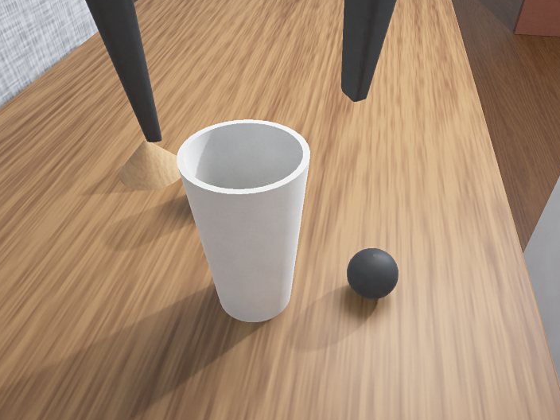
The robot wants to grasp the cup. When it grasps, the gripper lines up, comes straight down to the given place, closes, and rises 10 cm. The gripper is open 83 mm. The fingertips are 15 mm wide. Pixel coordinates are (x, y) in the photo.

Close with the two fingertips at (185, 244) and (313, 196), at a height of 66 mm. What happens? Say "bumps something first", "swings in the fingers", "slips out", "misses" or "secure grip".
secure grip
